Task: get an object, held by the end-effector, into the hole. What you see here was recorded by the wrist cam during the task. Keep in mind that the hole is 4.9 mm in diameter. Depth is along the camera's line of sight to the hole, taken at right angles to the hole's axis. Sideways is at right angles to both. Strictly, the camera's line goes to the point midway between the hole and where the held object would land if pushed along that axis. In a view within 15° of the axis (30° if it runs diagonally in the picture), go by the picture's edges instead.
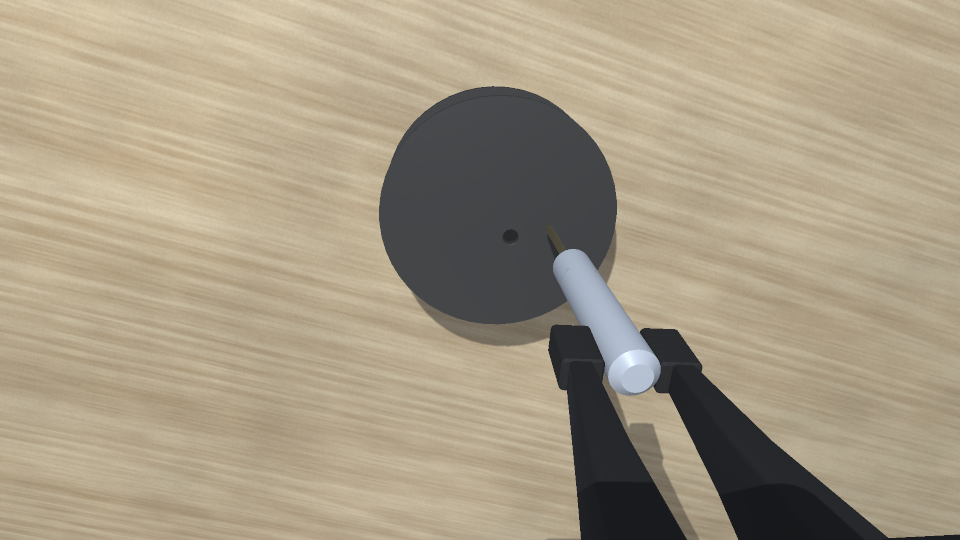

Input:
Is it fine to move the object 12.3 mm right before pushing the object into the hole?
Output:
Not yet. That move goes the wrong way. Tilt the object's rear end 2 degrees left, pivoting on its leading end. Move the object 12.3 mm left. Then slide it straight in.
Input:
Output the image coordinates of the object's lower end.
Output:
(547, 225)
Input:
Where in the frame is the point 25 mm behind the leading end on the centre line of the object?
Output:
(563, 253)
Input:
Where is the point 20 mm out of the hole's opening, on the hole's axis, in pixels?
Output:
(516, 259)
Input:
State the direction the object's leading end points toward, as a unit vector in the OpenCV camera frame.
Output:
[-0.09, -0.38, 0.92]
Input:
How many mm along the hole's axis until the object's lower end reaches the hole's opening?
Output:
2.6 mm
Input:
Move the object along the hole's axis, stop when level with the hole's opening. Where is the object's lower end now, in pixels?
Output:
(546, 223)
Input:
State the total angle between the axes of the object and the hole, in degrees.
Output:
3 degrees
